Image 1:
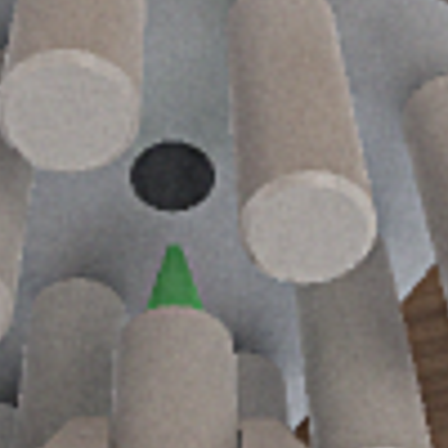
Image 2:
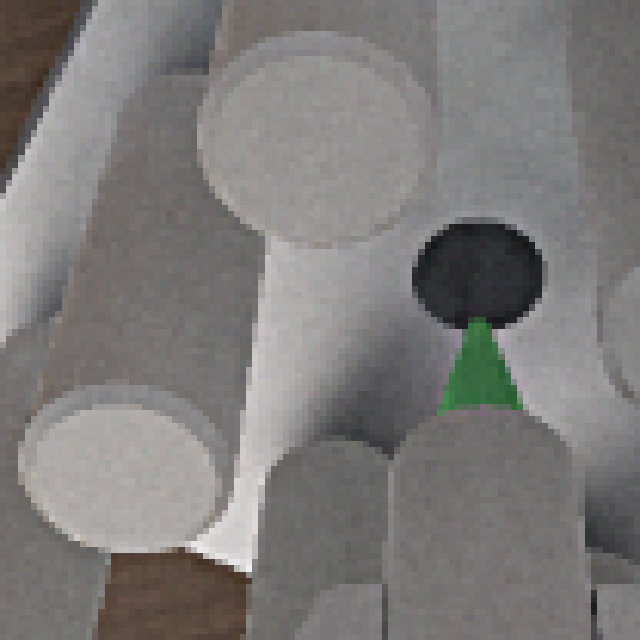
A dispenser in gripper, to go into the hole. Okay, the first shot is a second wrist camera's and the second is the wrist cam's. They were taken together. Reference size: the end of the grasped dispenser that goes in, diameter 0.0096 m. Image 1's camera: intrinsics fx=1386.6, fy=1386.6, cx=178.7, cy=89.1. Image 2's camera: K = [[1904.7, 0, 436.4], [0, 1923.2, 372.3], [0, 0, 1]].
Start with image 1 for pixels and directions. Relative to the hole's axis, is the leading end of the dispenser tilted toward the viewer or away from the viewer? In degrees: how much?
0°

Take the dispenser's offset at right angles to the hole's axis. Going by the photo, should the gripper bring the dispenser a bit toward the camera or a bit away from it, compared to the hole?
A bit toward the camera, 2.9 mm.

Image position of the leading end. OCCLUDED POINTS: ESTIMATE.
x=174, y=248

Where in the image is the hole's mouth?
x=172, y=177

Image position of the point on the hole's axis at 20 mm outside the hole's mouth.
x=172, y=267

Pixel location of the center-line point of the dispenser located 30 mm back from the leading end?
x=174, y=412

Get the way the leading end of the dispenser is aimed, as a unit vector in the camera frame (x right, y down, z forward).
[0.00, -0.51, 0.86]

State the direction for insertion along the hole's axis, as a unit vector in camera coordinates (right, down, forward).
[0.00, -0.51, 0.86]

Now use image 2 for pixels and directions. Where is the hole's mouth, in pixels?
x=478, y=277

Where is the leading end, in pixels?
x=478, y=328

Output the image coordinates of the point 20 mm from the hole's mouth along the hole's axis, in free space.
x=483, y=414

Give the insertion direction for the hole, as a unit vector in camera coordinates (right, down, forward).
[0.00, -0.58, 0.82]

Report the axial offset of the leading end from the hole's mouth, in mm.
12.3 mm

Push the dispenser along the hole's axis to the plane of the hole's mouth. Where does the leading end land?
x=476, y=248

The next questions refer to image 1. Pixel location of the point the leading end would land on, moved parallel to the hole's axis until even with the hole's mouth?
x=174, y=194

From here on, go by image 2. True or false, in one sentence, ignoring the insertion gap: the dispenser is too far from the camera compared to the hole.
False, it is not too far from the camera.

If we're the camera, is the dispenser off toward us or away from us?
toward us
